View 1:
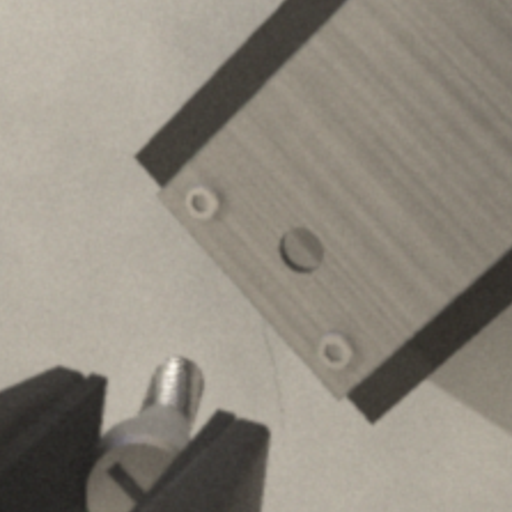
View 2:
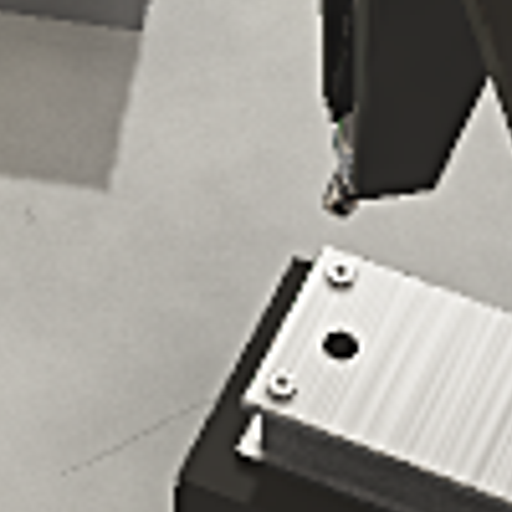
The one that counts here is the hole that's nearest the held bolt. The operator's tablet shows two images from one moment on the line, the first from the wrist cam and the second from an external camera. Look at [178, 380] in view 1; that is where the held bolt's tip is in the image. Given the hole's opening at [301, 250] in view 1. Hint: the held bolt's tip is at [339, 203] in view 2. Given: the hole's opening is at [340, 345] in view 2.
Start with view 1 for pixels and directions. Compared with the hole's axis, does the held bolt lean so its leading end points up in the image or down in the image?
Down
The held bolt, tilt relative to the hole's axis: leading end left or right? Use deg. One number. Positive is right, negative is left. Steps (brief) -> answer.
Leading end at [178, 380]
20 mm back along its center line: [152, 459]
If it were straight, that would be at [103, 463]
The difference has a component of 47.3 px right
At about 9.4 px/mm, that's 47.3 / 9.4 = 5.0 mm
Its tail end leans asin(5.0 / 20) = 14° that way, so its leading end points left
Final answer: -14
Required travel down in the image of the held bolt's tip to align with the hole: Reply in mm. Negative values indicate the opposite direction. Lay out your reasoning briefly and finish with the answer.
Leading end at [178, 380], hole at [301, 250]
Gap along the axis ≈ 40.0 mm
Pushed straight in, it lands at [285, 263]
Its miss has a component of 14.8 px down in the image
Scale that way ≈ 6.98 px/mm
Offset = 14.8 / 6.98 = 2.1 mm
Final answer: -2.1
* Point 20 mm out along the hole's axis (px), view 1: [255, 301]
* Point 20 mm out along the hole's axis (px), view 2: [347, 279]
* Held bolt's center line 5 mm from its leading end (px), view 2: [345, 191]
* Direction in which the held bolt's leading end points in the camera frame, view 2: [-0.13, 0.37, 0.92]
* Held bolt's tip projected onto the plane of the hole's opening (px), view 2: [324, 338]
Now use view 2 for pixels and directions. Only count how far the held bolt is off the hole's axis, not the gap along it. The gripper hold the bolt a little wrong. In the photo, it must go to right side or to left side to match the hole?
Right side
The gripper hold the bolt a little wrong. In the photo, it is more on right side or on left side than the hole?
Left side
